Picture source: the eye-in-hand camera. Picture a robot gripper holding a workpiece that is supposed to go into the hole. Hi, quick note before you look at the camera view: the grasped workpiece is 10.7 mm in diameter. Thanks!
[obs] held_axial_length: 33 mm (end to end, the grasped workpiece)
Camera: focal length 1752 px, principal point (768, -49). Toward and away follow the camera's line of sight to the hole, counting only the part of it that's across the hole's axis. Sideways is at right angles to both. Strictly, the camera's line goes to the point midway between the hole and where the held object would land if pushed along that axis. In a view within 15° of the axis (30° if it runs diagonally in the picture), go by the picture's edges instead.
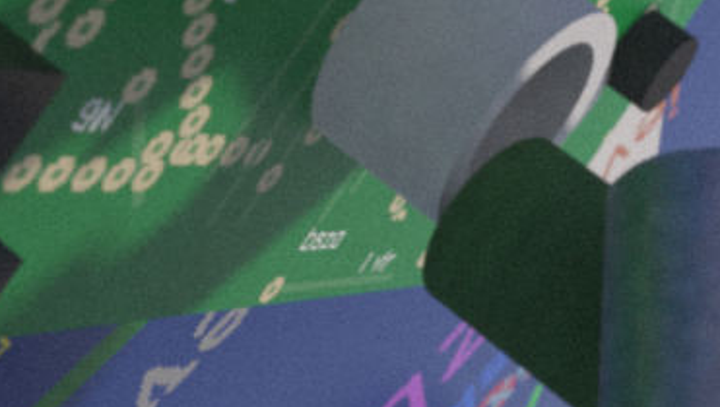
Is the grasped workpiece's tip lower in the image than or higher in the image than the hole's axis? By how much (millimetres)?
5 mm lower
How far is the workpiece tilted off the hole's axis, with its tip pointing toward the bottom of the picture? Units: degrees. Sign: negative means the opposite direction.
1
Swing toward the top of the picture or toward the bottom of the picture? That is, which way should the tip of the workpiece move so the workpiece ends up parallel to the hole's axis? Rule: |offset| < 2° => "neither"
neither
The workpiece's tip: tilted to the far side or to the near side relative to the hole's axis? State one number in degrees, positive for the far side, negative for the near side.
9
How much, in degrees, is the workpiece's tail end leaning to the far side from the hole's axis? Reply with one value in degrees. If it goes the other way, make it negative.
-9
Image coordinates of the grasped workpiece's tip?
(492, 218)
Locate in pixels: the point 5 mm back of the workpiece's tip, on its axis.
(558, 267)
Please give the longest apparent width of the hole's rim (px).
200
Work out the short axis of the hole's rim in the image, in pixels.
59
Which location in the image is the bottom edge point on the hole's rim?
(467, 203)
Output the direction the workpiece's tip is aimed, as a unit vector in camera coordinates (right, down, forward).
[-0.78, -0.48, 0.40]
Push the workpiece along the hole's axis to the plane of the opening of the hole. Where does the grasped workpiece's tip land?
(475, 204)
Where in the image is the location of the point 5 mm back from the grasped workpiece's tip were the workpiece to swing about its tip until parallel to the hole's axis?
(561, 271)
